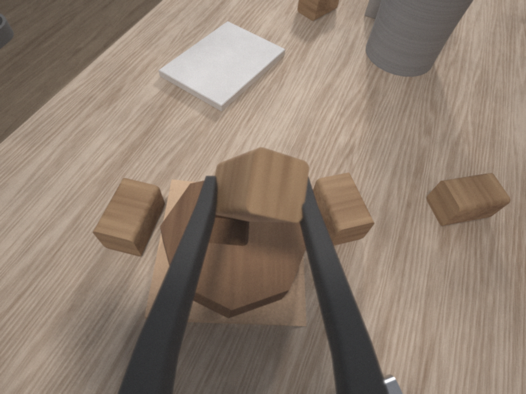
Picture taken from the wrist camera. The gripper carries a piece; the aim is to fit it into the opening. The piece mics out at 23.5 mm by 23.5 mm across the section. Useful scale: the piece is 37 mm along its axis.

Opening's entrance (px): (227, 224)
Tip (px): (237, 192)
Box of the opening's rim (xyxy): [203, 203, 249, 246]
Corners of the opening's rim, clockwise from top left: (208, 203), (249, 207), (248, 246), (203, 242)
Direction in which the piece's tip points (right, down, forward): [-0.48, 0.05, 0.88]
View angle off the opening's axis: 27°
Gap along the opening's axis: 41 mm
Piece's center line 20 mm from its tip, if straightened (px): (242, 166)
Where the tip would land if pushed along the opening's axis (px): (229, 231)
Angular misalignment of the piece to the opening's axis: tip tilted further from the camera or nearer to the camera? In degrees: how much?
24° further
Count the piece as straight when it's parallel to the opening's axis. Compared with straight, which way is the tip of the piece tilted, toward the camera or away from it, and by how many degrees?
Away from the camera, 24°
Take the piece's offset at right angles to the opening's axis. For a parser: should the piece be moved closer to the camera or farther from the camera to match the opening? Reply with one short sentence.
It should be moved farther from the camera.
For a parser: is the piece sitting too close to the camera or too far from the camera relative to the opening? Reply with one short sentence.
It is too close to the camera.
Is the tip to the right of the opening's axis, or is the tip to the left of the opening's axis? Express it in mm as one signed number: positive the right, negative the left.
+2
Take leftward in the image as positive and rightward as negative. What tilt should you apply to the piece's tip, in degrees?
-23°
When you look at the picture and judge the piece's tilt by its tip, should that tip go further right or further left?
The tip should go further right.
